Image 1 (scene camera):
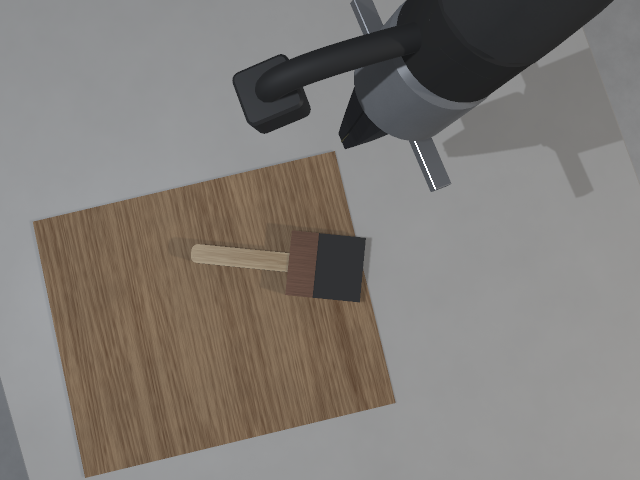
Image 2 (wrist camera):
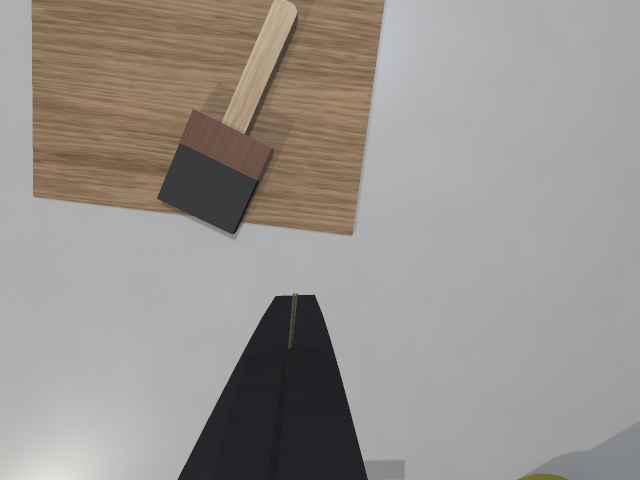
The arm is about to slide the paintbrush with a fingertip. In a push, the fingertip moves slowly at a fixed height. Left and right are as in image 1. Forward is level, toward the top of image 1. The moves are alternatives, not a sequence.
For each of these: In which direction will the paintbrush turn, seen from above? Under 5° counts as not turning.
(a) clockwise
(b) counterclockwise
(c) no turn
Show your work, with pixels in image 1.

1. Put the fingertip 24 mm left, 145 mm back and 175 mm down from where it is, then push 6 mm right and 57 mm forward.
Center of mass: (297, 263)
Path: (316, 331) to (322, 271)
Looking along the push, its line passes 25 mm right of the center of mass.
Pushing on the right turns it counterclockwise.
Answer: b

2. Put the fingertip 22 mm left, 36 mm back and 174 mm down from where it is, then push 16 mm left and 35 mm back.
Center of mass: (297, 263)
Path: (318, 217) to (301, 253)
The line of the push goes through the center of mass.
That leaves almost no lever to turn it.
Answer: c
